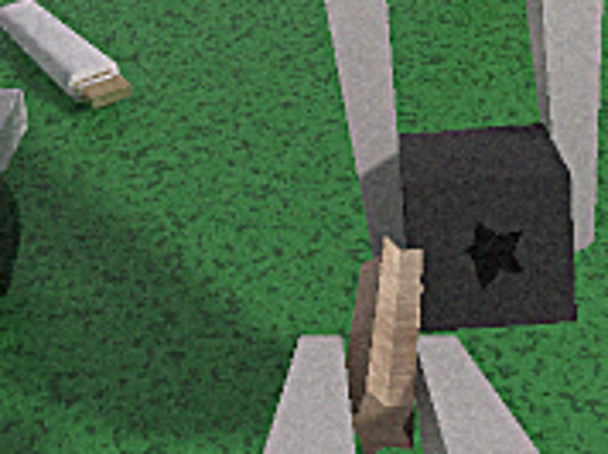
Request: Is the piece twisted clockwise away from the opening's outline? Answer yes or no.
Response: Yes
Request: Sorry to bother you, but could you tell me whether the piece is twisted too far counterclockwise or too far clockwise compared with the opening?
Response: Clockwise
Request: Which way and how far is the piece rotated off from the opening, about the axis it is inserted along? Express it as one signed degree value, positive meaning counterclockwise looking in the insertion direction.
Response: -5.1°
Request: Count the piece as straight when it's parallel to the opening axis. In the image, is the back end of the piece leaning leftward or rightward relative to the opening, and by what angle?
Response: Leftward, 5.6°
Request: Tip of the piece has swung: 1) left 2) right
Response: 2
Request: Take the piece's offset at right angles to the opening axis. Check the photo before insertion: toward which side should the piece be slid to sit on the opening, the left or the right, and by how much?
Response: The right, 15 mm
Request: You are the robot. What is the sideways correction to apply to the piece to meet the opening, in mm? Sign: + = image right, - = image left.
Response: +15 mm
